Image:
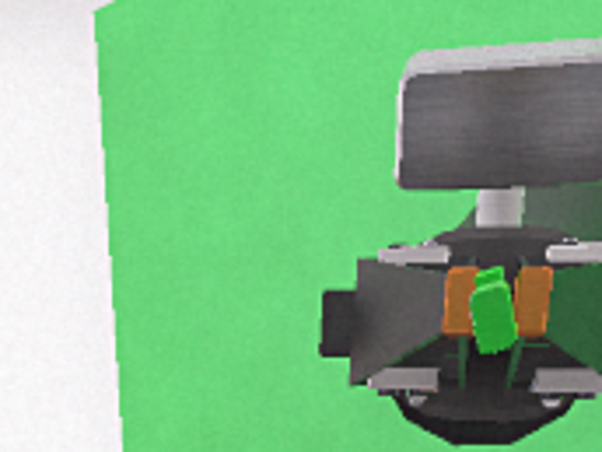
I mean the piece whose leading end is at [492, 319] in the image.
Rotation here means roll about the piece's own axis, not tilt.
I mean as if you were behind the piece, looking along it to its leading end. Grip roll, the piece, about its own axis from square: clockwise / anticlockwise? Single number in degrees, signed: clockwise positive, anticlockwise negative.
+16
